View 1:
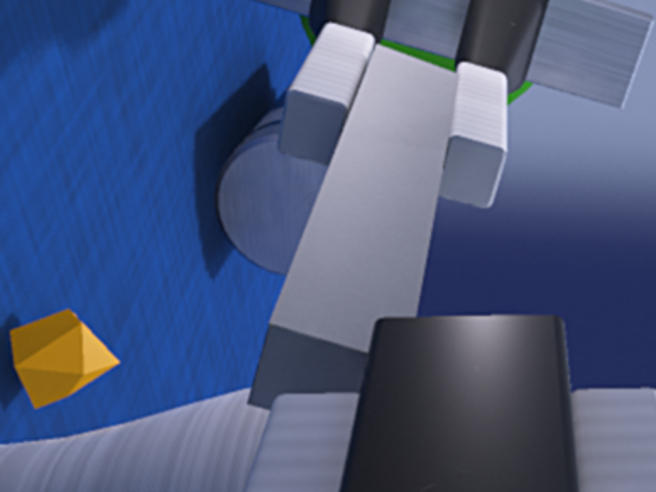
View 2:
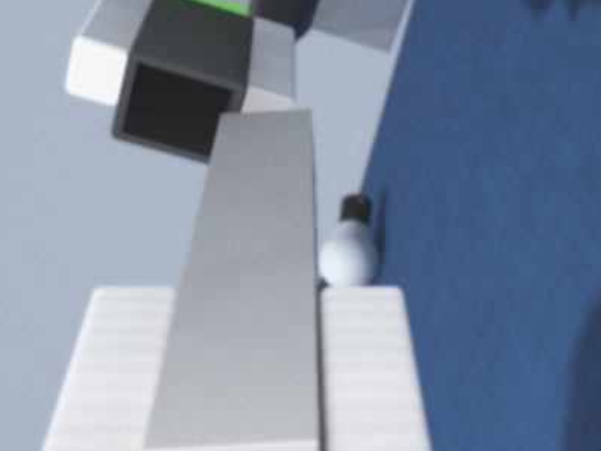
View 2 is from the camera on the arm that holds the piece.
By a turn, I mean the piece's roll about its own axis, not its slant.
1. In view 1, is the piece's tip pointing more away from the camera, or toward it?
Toward
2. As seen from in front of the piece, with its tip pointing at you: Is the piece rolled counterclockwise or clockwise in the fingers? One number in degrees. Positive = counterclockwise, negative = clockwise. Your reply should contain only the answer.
-4
